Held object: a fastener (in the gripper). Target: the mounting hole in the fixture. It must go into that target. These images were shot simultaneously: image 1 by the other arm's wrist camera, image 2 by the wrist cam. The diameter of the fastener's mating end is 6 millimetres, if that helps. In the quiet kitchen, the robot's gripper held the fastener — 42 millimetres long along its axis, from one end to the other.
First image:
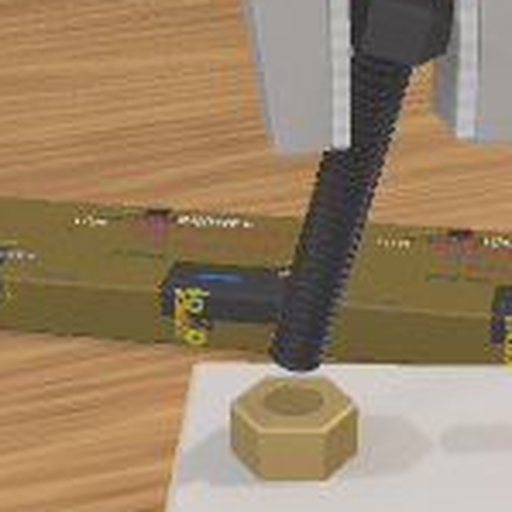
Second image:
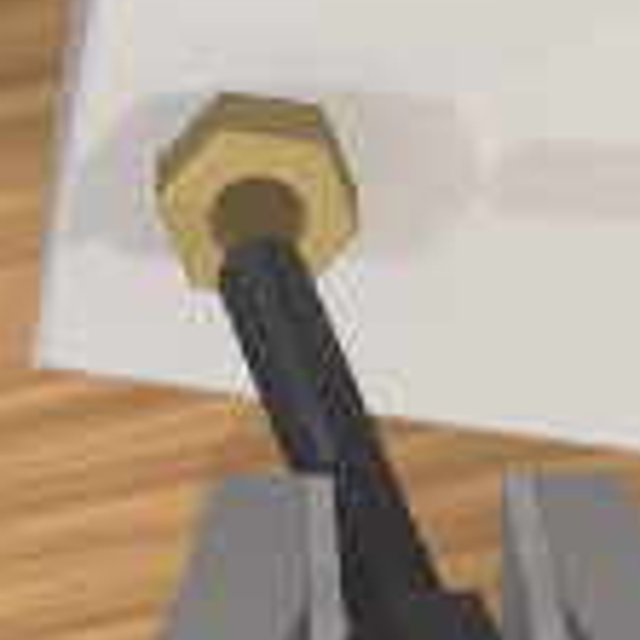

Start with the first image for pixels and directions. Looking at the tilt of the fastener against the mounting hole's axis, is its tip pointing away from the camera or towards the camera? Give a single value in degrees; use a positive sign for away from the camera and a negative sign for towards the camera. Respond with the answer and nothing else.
7

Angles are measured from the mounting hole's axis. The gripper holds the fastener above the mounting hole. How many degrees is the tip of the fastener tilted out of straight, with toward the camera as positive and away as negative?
-7°

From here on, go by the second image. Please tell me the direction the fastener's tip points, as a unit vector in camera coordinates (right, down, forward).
[-0.25, -0.53, 0.81]

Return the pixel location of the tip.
[259, 269]

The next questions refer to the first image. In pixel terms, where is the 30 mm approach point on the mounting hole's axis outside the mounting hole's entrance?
[290, 132]

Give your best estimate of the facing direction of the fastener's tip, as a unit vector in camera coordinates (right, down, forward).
[-0.22, 0.74, 0.63]

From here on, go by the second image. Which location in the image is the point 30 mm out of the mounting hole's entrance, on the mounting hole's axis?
[263, 459]

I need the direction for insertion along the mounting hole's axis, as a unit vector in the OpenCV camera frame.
[-0.03, -0.42, 0.91]

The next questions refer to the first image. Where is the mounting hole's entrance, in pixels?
[293, 401]

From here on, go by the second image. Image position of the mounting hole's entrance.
[257, 219]

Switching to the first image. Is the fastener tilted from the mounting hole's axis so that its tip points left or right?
left

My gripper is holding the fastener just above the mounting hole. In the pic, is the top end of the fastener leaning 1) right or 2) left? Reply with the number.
1

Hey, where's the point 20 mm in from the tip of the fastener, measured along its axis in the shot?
[342, 193]

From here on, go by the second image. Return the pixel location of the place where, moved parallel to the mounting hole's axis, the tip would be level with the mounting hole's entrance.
[258, 228]

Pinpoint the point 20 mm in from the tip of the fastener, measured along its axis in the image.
[338, 466]

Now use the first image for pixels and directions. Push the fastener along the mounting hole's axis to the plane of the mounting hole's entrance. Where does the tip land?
[294, 404]

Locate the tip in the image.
[294, 357]

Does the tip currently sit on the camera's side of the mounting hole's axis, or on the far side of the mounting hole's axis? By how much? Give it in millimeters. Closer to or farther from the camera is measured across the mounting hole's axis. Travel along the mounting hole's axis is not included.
0.7 mm to the camera's side

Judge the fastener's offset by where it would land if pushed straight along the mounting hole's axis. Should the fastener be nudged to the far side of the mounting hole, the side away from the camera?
Yes

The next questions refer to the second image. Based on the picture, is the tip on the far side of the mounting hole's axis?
yes
